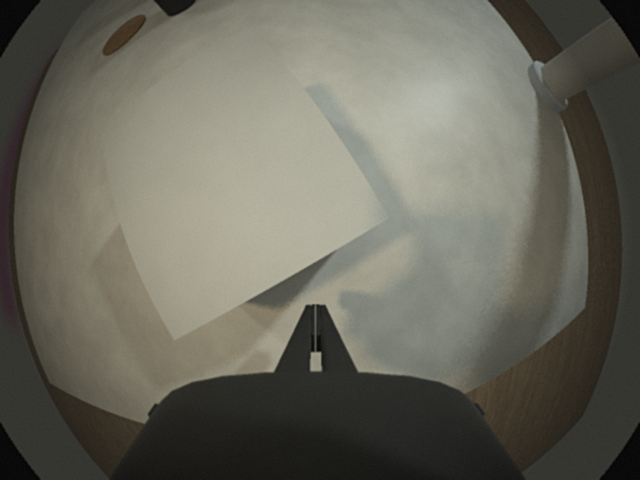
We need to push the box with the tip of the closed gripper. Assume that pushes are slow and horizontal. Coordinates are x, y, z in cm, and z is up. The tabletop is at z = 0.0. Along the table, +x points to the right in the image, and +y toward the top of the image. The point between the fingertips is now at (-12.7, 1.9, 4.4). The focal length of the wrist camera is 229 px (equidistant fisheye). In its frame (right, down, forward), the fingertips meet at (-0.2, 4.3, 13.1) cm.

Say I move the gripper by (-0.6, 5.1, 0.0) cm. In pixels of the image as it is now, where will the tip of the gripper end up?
(305, 225)

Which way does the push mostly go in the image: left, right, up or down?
up

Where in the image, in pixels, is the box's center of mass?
(229, 178)

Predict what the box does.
It slides, and turns counterclockwise by about 10° (seen from above).

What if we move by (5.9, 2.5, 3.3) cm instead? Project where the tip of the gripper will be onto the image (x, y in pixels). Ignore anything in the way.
(438, 277)

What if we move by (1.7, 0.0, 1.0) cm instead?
(345, 317)

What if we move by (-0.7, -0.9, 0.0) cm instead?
(304, 326)

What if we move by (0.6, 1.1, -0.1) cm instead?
(325, 293)

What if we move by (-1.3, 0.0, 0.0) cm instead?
(293, 312)

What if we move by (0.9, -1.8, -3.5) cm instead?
(327, 319)

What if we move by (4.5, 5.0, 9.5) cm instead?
(521, 210)
